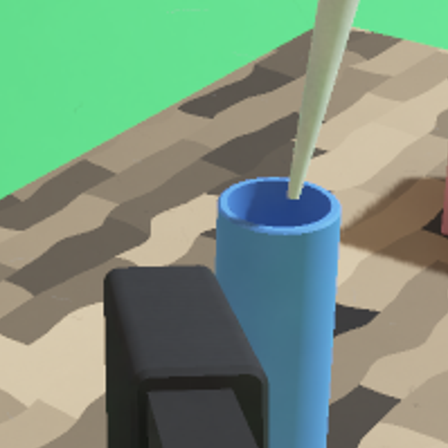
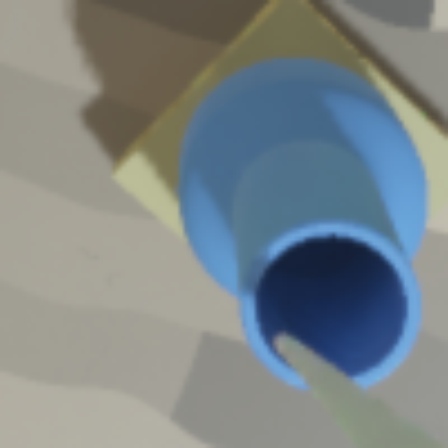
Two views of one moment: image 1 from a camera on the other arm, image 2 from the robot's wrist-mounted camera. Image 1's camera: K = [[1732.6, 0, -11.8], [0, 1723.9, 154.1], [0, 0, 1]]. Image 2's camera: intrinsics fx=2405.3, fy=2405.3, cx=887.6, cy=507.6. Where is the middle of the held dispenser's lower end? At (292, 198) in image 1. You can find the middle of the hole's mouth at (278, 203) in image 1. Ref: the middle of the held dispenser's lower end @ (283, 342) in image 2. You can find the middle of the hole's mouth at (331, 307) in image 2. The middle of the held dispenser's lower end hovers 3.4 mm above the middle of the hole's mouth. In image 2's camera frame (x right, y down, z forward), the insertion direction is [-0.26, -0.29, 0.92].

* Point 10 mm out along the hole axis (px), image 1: (282, 137)
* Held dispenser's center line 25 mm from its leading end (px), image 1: (334, 16)
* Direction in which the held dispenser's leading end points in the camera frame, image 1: [-0.19, 0.96, 0.18]
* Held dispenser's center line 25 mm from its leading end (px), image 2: (385, 438)
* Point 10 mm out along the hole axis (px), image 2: (337, 330)
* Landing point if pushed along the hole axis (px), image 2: (282, 334)
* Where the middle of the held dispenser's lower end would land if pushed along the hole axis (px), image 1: (291, 220)

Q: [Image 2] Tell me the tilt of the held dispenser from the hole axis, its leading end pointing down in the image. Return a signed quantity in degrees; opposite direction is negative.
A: -8

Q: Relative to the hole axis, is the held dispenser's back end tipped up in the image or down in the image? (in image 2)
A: Down

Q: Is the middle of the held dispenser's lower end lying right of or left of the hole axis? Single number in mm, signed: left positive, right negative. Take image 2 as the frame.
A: 4.8

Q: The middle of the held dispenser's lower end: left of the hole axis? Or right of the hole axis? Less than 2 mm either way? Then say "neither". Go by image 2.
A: Left

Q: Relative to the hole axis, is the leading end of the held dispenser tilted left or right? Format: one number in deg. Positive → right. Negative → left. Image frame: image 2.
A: -18

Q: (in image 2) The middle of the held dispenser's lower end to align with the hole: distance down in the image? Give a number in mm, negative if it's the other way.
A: -2.3

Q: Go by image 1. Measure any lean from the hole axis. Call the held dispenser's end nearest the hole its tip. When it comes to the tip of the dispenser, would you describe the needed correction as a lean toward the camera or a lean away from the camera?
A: Away

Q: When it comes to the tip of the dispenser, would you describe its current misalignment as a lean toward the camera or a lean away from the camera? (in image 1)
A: Toward
